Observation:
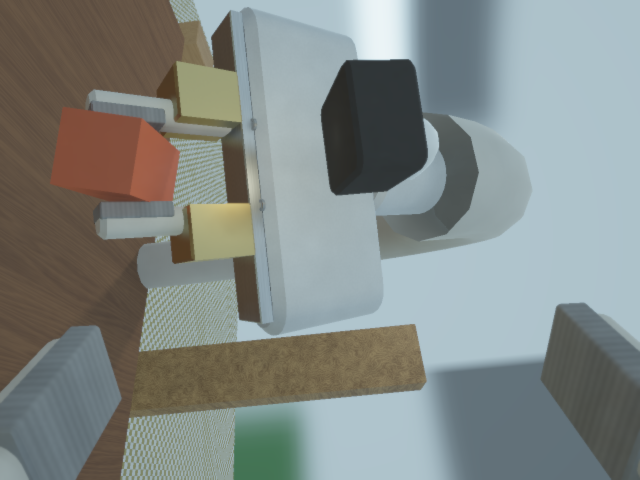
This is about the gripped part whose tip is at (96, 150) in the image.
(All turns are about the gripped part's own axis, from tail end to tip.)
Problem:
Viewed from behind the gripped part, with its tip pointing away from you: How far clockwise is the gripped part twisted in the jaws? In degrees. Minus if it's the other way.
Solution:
-14
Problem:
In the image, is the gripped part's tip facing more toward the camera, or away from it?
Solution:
toward
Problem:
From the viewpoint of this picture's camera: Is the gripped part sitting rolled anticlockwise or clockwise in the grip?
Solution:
clockwise
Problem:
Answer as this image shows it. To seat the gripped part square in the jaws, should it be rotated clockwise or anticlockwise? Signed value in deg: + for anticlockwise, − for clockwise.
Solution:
+14
